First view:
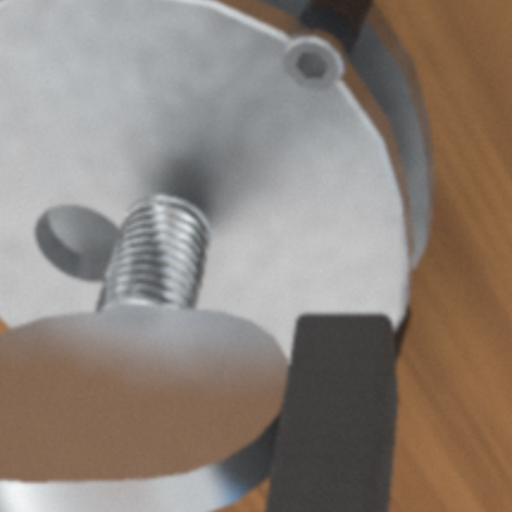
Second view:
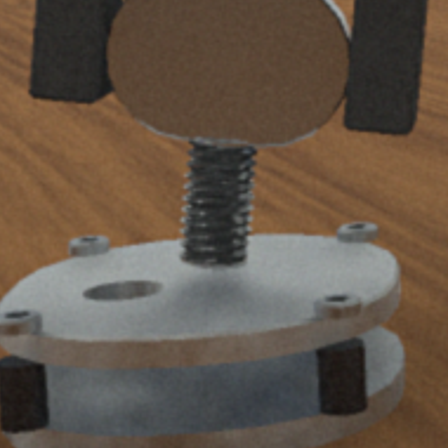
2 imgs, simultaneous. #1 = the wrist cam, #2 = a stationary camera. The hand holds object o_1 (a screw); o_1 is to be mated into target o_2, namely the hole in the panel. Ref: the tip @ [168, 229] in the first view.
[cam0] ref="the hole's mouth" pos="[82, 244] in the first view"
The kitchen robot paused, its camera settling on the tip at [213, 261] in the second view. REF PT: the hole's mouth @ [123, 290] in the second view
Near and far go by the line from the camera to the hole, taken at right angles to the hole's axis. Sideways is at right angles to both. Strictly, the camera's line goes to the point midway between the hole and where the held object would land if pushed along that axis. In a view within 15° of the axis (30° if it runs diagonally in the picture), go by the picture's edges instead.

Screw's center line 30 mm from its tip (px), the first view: [101, 475]
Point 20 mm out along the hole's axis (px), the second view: [112, 111]
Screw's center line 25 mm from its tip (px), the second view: [232, 41]
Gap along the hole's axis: 1.9 mm
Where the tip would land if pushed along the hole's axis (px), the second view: [214, 278]
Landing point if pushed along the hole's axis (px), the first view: [174, 216]
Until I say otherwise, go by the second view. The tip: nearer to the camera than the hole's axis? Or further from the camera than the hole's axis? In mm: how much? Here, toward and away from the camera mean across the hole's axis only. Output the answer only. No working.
Further, 2.0 mm
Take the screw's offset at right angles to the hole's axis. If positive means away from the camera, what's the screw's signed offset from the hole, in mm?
+2.0 mm
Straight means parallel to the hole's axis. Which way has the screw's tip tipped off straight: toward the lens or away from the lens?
Away from the lens, by 2°.
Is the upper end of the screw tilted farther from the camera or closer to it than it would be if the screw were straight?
closer
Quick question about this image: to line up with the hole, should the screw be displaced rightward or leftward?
It should be displaced leftward.
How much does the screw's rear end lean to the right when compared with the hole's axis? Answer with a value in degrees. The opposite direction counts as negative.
8
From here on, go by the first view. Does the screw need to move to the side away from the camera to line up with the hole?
Yes
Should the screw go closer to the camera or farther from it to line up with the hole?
Farther
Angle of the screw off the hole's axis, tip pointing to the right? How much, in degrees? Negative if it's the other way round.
-7
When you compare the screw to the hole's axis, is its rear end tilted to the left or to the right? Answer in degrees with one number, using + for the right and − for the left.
7
